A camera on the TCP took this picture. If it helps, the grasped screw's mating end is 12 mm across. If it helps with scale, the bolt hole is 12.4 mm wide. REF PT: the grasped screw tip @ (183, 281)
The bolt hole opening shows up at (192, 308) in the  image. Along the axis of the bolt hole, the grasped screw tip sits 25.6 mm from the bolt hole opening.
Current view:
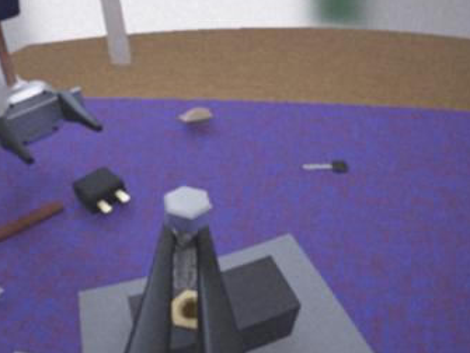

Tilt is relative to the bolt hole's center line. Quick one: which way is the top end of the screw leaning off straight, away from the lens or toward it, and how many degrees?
Away from the lens, 2°
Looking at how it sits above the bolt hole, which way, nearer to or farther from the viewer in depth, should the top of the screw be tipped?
Toward the viewer
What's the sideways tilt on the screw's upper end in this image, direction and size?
Right, 8°
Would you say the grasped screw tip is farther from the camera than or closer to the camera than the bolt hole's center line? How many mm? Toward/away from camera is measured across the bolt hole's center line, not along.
farther, 2.8 mm
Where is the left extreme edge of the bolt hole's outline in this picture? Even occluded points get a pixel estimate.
(181, 310)
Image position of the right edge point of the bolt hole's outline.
(202, 306)
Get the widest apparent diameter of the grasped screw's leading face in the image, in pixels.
22 px
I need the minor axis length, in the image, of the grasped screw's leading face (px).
17 px
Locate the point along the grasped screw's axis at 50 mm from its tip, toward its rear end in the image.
(186, 211)
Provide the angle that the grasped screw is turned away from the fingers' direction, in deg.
90 degrees
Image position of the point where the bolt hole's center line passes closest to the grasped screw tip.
(188, 284)
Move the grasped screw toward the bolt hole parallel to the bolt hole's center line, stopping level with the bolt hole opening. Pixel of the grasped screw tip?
(187, 305)
